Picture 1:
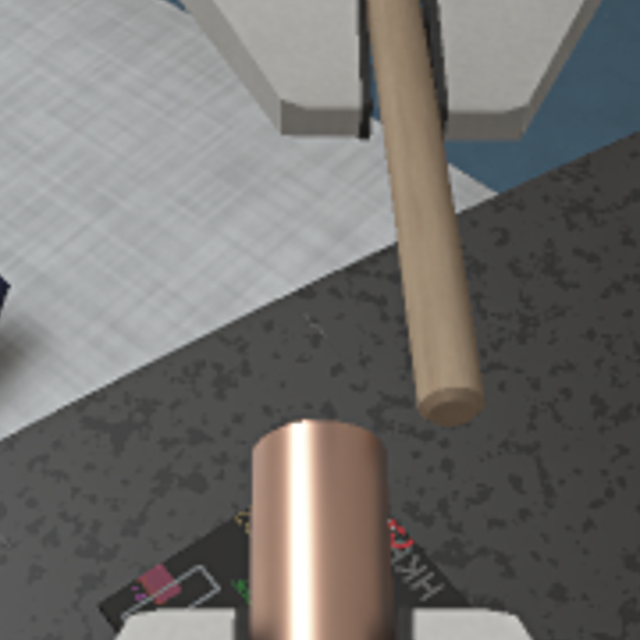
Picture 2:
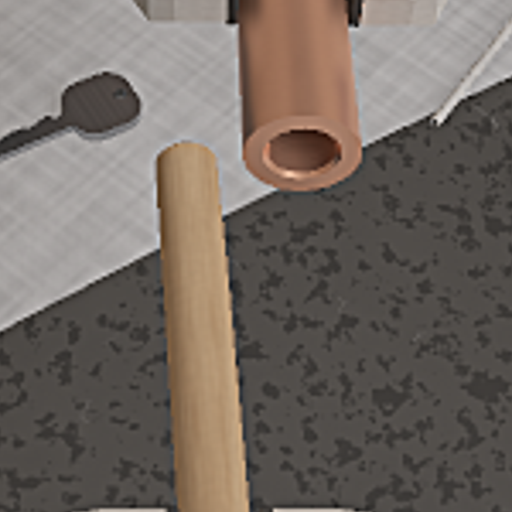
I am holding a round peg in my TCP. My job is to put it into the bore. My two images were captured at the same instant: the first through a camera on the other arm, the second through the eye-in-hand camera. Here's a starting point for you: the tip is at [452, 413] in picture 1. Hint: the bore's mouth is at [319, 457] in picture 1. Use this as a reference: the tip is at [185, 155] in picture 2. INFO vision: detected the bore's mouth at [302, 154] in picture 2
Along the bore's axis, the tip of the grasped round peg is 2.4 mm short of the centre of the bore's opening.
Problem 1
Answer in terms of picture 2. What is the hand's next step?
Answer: Tilt the round peg's tail end 3 deg left, pivoting on its tip. Shift the round peg 9.8 mm right and 3.2 mm farther from the camera. Then slide it straight in.
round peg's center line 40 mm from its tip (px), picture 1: [400, 53]
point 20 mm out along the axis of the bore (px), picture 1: [316, 254]
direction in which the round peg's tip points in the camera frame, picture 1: [0.05, 0.91, -0.41]
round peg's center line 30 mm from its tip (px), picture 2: [211, 481]
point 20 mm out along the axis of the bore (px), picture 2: [315, 353]
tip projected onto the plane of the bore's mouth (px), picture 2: [184, 134]
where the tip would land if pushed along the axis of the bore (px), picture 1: [454, 440]
